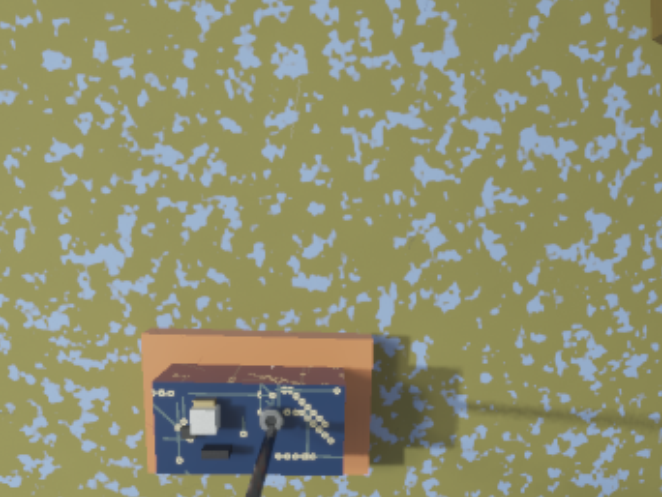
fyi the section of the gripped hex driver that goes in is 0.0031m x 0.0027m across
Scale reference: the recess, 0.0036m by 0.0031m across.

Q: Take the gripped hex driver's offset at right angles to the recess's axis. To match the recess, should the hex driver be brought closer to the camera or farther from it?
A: Closer
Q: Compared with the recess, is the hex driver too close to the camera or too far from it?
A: Too far
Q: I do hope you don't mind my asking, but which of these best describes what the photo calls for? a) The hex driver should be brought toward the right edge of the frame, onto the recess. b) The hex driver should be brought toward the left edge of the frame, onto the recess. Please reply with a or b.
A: b
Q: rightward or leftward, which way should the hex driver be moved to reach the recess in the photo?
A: leftward
